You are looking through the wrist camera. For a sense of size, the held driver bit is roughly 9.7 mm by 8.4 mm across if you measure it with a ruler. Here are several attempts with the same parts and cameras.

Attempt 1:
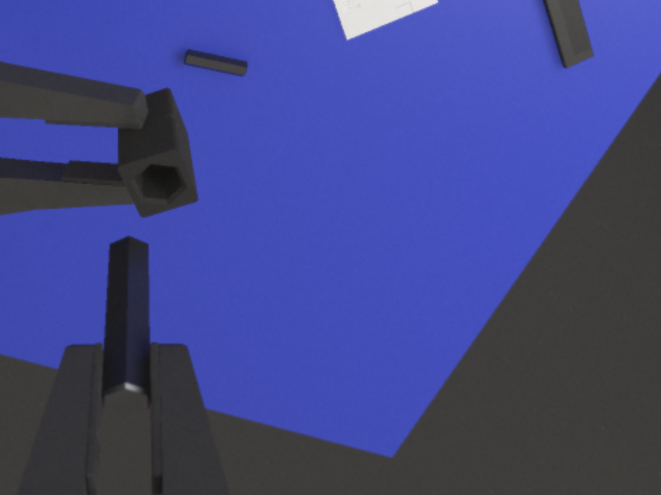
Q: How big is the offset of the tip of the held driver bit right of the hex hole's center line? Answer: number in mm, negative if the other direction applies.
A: -7.1
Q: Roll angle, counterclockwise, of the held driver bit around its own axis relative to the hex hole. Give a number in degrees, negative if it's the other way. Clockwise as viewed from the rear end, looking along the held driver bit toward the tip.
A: -20
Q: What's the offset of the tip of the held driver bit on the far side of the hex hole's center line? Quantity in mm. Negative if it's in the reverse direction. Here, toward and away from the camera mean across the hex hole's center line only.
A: 12.7

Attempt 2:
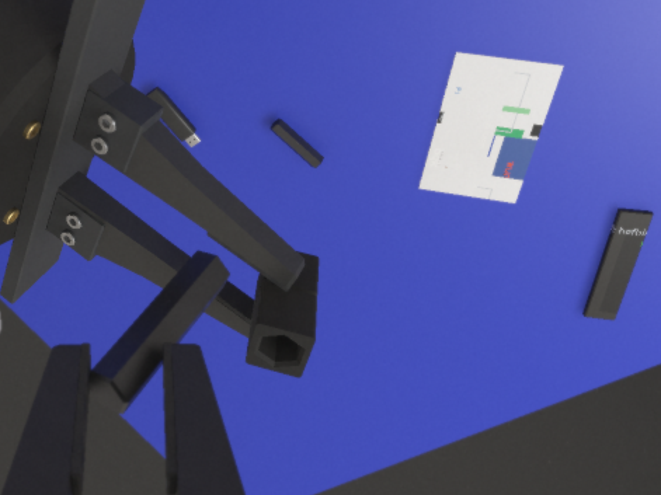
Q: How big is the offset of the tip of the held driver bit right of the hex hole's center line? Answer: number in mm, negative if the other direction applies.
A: -17.3
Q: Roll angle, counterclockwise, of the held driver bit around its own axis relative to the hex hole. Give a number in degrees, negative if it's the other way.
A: -10
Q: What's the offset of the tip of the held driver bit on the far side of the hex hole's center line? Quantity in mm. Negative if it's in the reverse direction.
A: -26.5

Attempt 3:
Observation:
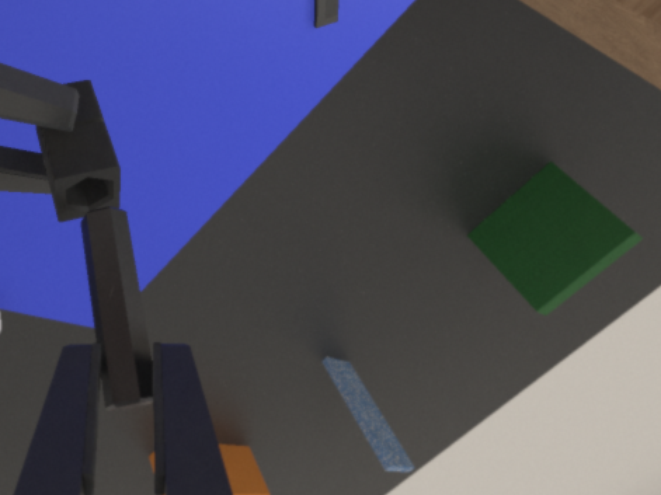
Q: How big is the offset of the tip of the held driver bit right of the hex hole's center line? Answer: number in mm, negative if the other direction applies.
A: 1.7
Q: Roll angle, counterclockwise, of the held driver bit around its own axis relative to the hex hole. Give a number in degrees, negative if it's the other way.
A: -14
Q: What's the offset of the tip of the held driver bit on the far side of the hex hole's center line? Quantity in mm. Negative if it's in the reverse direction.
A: 0.3

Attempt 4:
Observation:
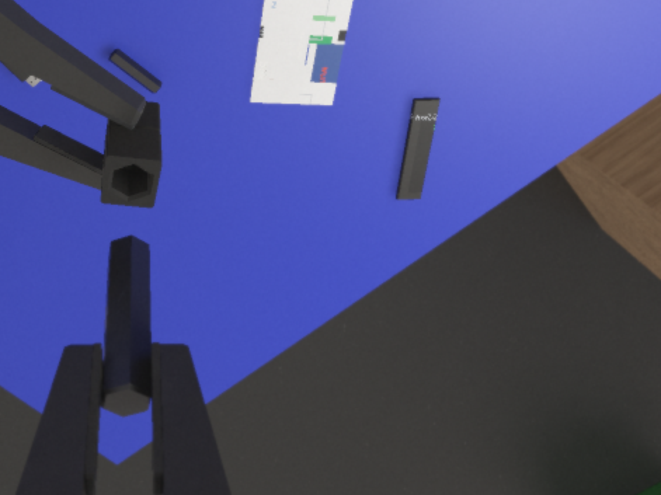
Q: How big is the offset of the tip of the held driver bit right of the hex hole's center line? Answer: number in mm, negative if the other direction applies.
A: -0.1
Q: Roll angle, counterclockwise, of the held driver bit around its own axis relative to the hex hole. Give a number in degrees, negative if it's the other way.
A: 0
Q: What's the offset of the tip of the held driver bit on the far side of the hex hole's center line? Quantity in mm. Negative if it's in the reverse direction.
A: -0.1

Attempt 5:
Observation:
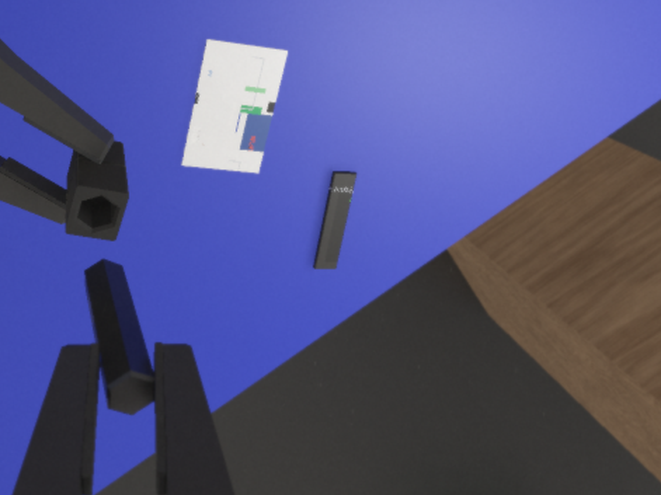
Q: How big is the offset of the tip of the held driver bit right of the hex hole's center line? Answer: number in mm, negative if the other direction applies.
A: 1.0
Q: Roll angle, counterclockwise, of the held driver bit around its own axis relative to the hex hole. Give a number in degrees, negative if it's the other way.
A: 15
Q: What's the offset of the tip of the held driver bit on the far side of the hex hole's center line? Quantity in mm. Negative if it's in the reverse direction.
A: -1.6

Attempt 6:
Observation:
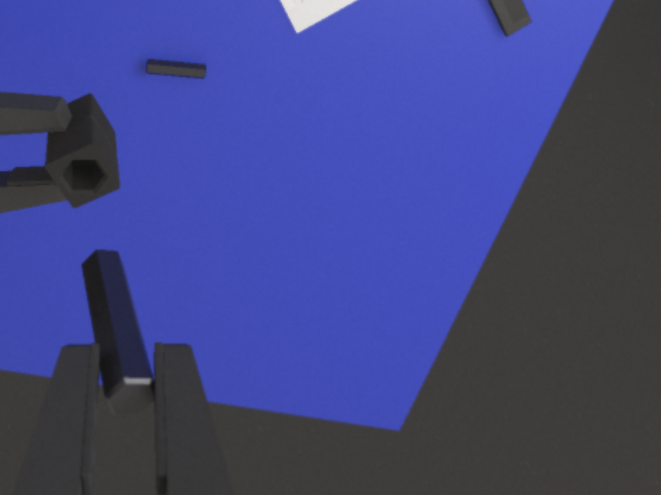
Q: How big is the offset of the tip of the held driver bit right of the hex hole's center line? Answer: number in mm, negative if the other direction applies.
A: 3.8
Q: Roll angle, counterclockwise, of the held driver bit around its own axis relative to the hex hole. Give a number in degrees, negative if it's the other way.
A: -11
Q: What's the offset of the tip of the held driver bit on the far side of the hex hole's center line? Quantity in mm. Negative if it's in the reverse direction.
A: 5.4

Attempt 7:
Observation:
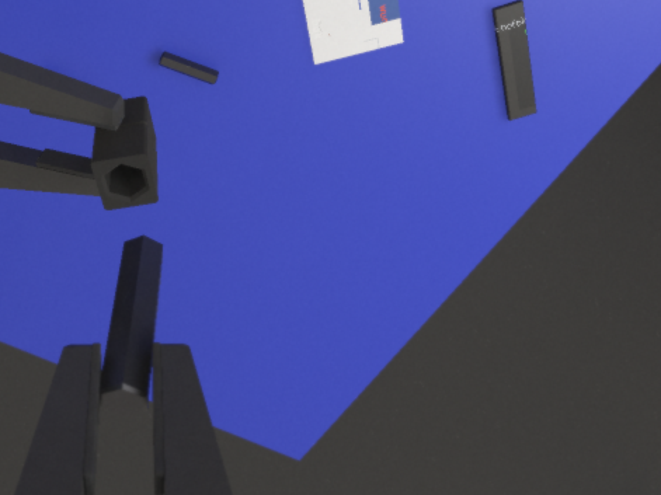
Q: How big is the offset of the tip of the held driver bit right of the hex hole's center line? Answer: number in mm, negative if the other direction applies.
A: 4.4
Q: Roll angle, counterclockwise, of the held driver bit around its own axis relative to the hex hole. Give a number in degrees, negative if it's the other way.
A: -12
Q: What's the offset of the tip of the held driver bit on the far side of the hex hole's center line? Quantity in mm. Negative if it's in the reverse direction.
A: 2.4

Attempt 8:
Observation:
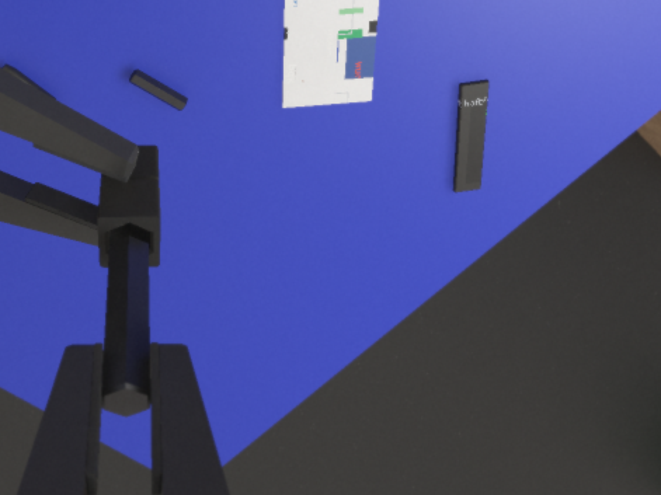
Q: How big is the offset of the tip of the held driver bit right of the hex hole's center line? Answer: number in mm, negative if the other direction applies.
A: 0.0
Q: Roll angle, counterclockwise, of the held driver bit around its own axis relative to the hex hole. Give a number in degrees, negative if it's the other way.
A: 0
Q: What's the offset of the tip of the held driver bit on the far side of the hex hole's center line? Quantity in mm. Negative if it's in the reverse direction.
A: 0.0
